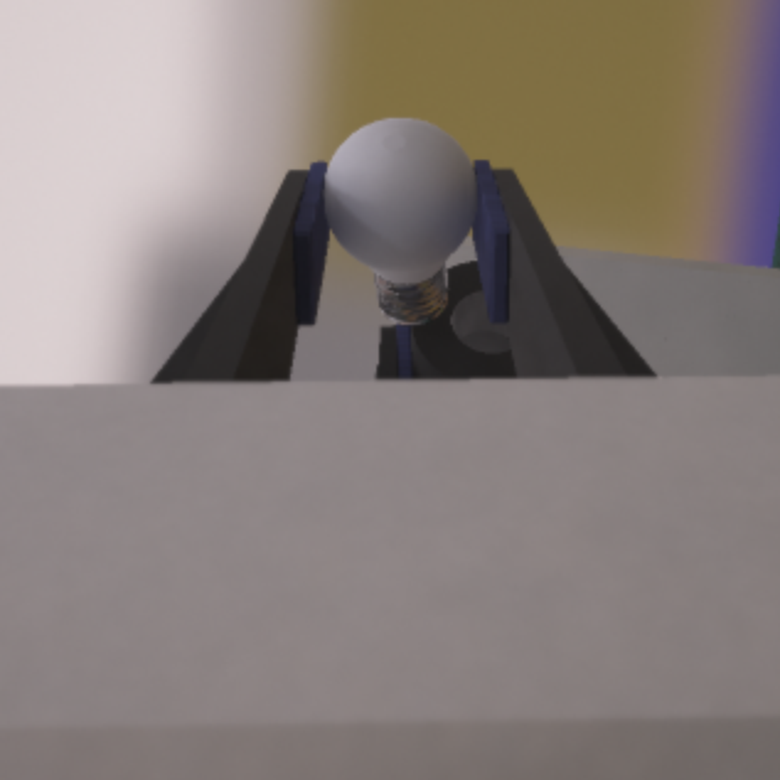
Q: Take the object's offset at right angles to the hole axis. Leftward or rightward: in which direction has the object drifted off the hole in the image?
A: Leftward
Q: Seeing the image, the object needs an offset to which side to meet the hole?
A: The right
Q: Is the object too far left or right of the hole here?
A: left
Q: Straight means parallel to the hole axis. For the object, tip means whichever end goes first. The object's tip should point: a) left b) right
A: a
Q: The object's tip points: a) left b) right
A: b
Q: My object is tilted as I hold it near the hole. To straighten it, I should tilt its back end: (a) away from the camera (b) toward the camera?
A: a
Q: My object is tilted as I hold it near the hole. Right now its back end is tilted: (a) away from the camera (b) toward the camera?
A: b
